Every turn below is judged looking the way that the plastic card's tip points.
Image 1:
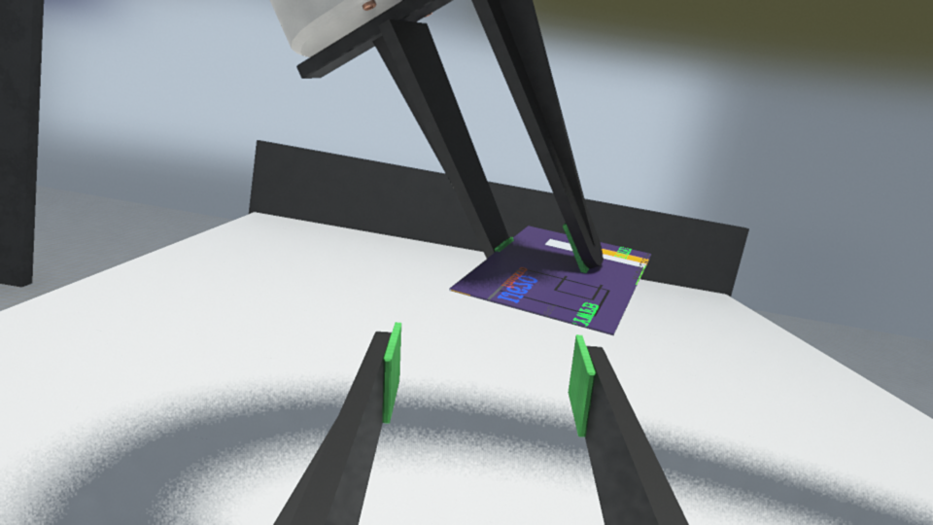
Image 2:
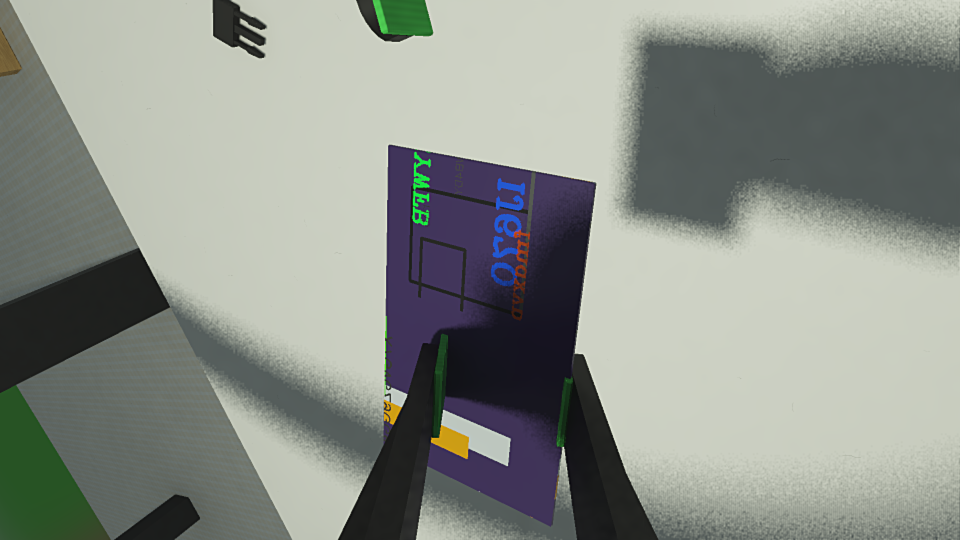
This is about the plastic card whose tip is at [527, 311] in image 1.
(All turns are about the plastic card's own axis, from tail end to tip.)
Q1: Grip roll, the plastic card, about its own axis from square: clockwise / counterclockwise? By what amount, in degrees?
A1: Counterclockwise, 32°

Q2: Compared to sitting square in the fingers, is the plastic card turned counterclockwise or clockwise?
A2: Counterclockwise
